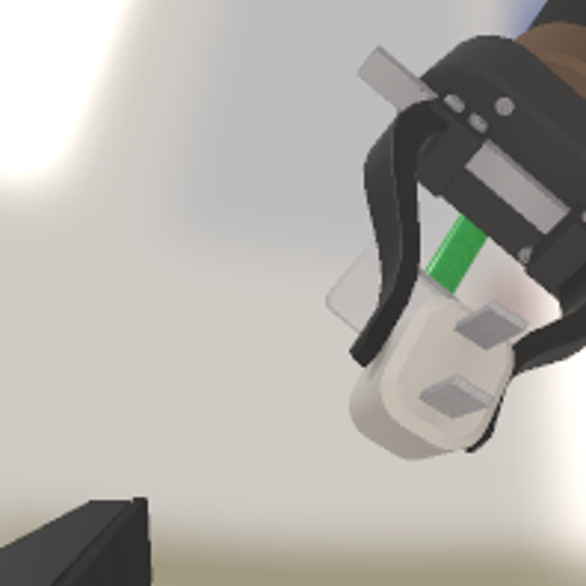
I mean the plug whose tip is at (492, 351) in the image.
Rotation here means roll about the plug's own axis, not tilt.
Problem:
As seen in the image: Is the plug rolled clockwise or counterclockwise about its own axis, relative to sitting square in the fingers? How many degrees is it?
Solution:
Counterclockwise, 8°
